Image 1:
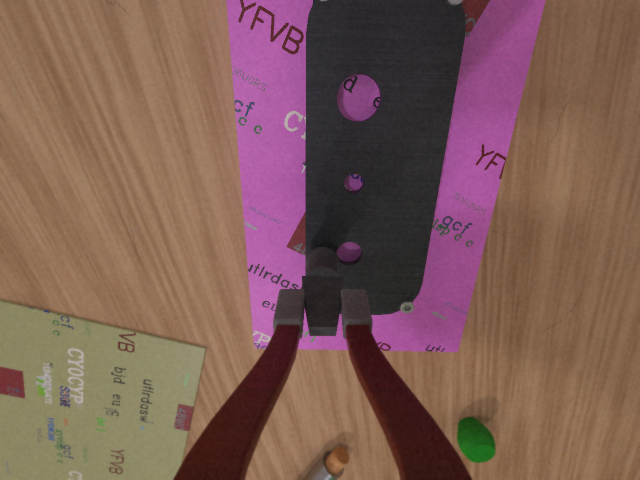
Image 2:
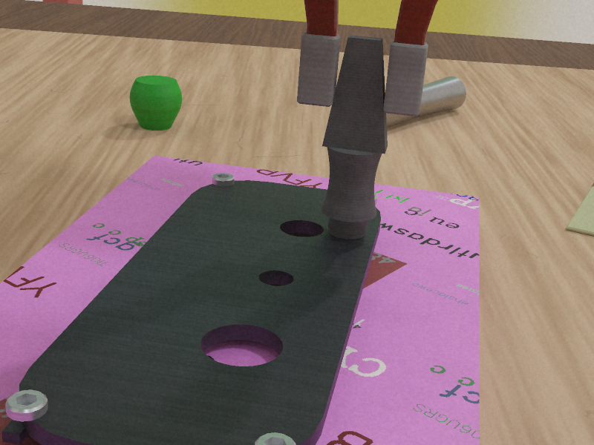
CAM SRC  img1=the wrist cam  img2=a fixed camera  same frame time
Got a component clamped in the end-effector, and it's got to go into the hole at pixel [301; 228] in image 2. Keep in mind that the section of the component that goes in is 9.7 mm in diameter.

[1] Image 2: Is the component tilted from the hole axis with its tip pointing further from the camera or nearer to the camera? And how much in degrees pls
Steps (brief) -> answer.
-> Tip at (347, 232)
30 mm back along its center line: (357, 115)
If it were straight, that would be at (358, 115)
The difference has a component of 0.0 px nearer to the camera
At about 1.07 px/mm, that's 0.0 / 1.07 = 0.0 mm
Its tail end leans asin(0.0 / 30) = 0° that way
Answer: 0°
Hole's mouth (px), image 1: (349, 253)
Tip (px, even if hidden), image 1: (322, 256)
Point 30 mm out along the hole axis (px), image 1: (355, 293)
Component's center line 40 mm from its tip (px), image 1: (322, 313)
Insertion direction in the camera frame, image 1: [0.00, -0.41, 0.91]
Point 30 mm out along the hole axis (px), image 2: (310, 112)
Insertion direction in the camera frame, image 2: [-0.07, 0.93, 0.37]
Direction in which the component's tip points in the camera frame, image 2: [-0.07, 0.93, 0.37]
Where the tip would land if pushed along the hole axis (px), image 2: (346, 232)
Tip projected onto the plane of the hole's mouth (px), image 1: (322, 256)

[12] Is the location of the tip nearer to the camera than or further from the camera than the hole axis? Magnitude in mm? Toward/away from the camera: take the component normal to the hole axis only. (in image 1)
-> 0.0 mm
